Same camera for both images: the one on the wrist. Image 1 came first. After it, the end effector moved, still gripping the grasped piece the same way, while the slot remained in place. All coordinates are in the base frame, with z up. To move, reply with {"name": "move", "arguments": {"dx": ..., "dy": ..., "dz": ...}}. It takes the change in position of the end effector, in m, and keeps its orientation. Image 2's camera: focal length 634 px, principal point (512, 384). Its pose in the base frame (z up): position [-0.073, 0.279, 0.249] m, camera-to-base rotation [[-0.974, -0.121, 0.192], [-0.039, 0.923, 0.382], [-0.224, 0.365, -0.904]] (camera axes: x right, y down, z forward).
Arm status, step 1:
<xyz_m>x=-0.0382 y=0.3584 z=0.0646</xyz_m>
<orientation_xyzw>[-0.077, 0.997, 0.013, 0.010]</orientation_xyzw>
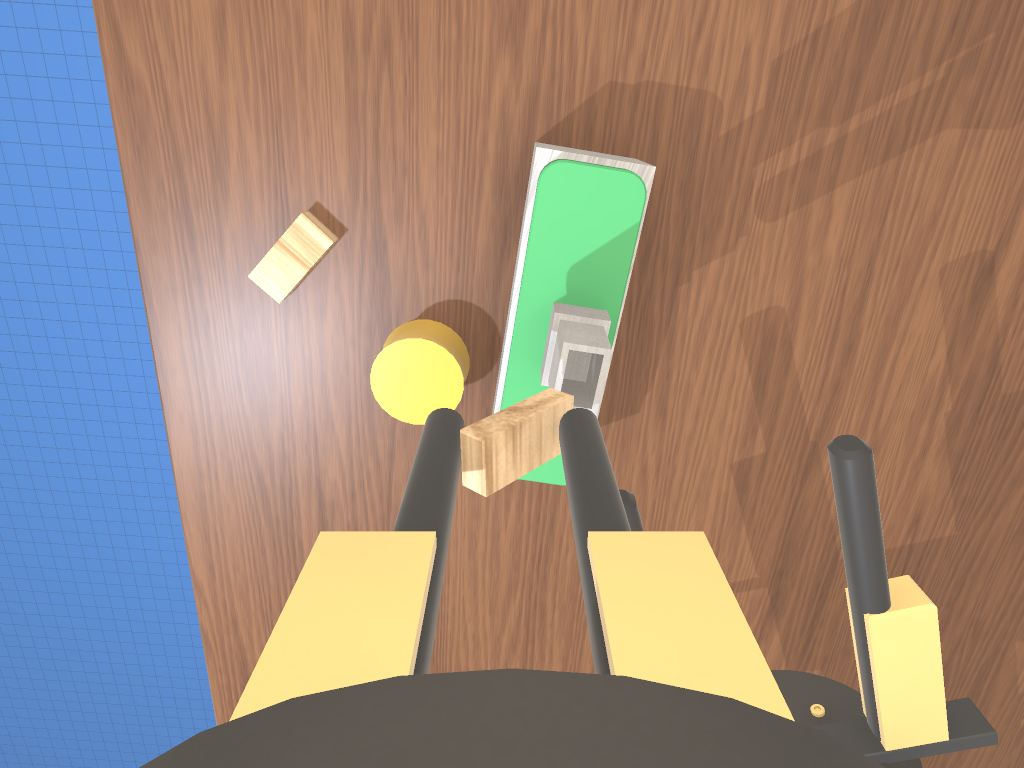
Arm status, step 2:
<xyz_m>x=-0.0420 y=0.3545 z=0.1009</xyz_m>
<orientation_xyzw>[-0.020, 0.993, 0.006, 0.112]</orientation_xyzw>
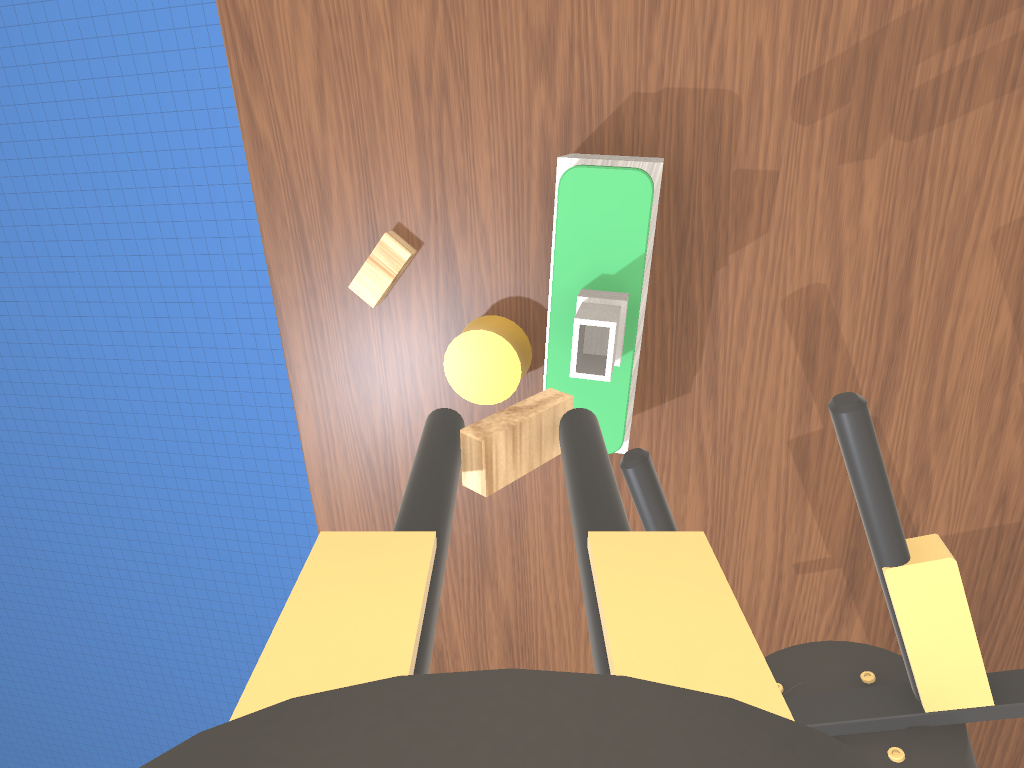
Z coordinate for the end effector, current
0.1009

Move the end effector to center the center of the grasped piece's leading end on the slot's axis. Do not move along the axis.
{"name": "move", "arguments": {"dx": -0.0030, "dy": -0.0043, "dz": 0.0000}}

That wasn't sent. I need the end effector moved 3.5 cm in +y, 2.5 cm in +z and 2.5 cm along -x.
{"name": "move", "arguments": {"dx": -0.0250, "dy": 0.0350, "dz": 0.0250}}
